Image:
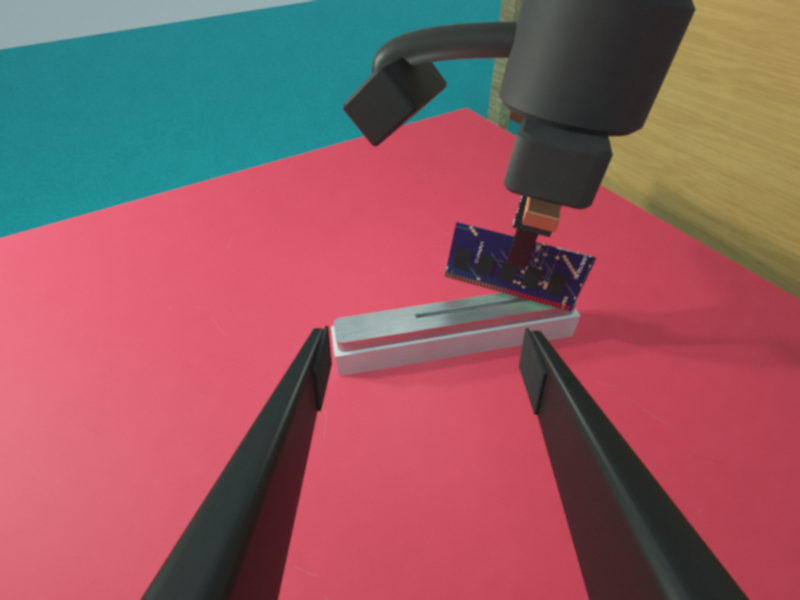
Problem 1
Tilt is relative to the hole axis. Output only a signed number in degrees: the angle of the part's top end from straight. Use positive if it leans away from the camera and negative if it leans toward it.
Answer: 6
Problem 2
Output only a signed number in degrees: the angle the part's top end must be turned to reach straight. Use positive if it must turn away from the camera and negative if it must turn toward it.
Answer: -6
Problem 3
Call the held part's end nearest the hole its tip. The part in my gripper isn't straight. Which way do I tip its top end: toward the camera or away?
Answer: Toward the camera.
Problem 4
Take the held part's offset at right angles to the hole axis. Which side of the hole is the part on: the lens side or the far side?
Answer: the far side
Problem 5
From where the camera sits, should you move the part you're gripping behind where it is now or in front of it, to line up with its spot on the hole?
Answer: In front
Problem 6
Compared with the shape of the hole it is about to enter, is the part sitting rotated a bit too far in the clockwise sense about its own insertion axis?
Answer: Yes
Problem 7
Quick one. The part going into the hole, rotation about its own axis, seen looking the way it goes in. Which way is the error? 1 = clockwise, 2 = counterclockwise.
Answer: 1
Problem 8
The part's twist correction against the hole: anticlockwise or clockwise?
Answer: The twist correction is anticlockwise.
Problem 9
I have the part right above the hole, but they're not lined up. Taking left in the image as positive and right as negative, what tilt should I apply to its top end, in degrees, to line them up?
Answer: 6°
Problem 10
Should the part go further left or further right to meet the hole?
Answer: left
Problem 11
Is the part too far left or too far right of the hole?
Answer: right
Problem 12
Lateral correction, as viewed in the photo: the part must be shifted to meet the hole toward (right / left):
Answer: Left
